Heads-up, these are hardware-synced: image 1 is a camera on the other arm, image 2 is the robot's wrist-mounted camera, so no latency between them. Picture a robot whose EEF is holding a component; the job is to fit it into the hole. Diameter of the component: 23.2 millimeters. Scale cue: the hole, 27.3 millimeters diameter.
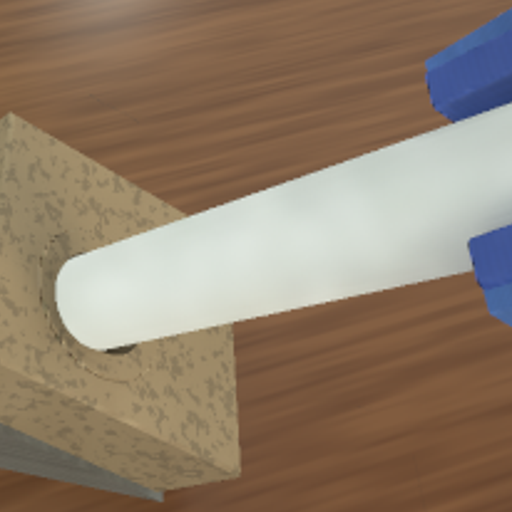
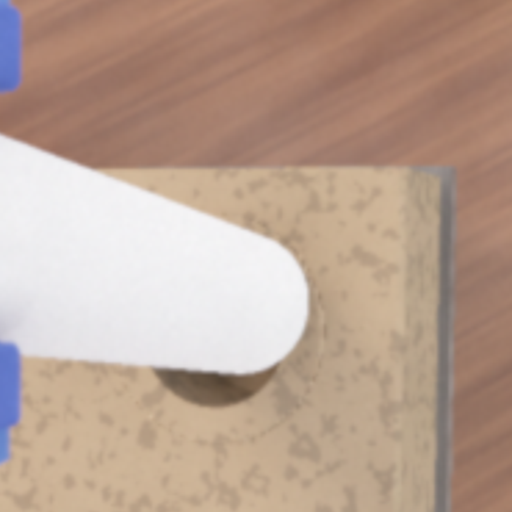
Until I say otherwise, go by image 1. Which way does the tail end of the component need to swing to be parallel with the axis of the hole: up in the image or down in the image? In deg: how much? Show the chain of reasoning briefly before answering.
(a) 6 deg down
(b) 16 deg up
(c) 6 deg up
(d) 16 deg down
Tip at [92, 302]
50 mm back along its center line: [279, 249]
If it were straight, that would be at [276, 222]
The difference has a component of 25.7 px down in the image
At about 5.31 px/mm, that's 25.7 / 5.31 = 4.8 mm
Its tail end leans asin(4.8 / 50) = 6° that way, so its tip points up in the image
So: c

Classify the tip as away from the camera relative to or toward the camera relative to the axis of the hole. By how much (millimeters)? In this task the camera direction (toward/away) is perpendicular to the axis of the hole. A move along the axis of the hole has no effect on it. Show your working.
Image 1: tip at [92, 302], hole at [102, 302]
Image 2: tip at [242, 303], hole at [212, 328]
Let g be the gap along the axis, d the offset away from image 1's camera, and s the offset downward in image 1
s ≈ -1.0 mm
In image 1 it looks -2.1 mm out along the axis: 0.77 g + 0.63 d = -2.1
In image 2 it looks -3.5 mm across the axis (down is positive): 0.51 d - 0.86 s = -3.5
Solving: g = 4.3 mm, d = -8.5 mm
So: Toward, 8.5 mm

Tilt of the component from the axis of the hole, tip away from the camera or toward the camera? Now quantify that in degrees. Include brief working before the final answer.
Tip at [92, 302]
50 mm back along its center line: [279, 249]
If it were straight, that would be at [276, 222]
The difference has a component of 9.5 px toward the camera
At about 2.7 px/mm, that's 9.5 / 2.7 = 3.5 mm
Its tail end leans asin(3.5 / 50) = 4° that way, so its tip points away from the camera
So: Away, 4 deg

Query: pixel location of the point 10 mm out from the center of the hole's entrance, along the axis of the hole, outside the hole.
[133, 289]

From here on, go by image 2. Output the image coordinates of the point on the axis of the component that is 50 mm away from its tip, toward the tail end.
[101, 271]

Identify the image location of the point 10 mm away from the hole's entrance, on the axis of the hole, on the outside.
[188, 332]

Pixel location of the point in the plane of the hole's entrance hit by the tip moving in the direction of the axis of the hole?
[251, 302]

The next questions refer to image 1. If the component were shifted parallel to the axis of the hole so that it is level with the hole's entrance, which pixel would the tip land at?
[80, 307]
